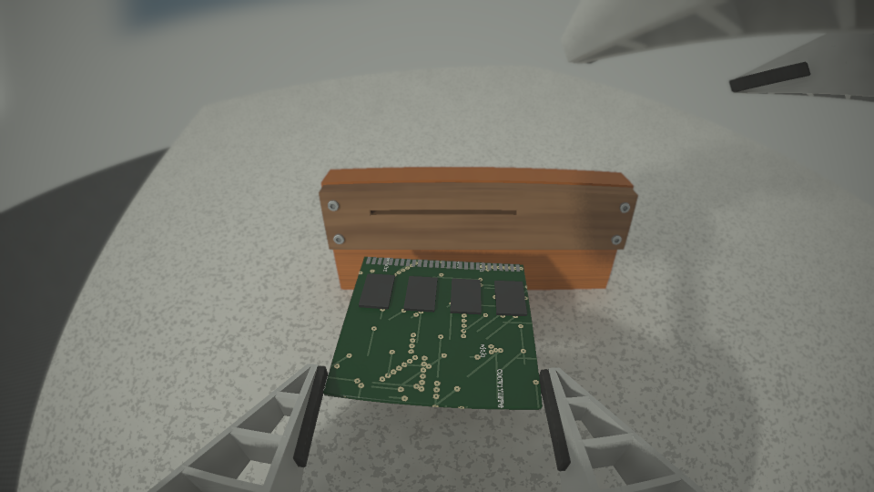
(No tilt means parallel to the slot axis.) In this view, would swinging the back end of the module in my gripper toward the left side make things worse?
Yes

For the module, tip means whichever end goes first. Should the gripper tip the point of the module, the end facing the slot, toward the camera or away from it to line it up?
Away from it

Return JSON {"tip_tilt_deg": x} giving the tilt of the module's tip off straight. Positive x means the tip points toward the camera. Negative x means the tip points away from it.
{"tip_tilt_deg": 5}

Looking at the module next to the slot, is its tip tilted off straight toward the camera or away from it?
Its tip is tilted off toward the camera.

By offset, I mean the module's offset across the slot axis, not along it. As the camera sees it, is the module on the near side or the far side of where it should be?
the far side

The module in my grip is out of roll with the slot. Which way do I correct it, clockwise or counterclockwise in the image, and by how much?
Counterclockwise, by 2°.

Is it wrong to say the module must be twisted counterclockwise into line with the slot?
No
